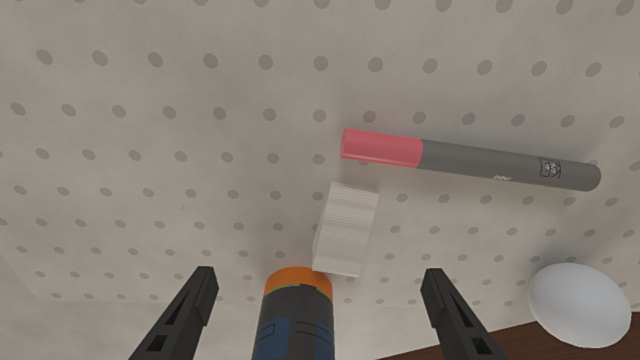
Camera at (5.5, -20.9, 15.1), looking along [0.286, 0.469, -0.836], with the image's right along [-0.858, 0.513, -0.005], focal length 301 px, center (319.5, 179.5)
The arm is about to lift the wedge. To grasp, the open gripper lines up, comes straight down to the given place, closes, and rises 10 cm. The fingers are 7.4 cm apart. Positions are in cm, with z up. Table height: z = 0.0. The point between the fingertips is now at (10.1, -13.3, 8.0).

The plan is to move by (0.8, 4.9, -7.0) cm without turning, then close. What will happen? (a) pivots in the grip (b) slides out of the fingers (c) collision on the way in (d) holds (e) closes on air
d

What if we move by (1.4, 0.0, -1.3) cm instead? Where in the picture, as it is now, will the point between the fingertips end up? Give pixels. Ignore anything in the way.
(290, 264)
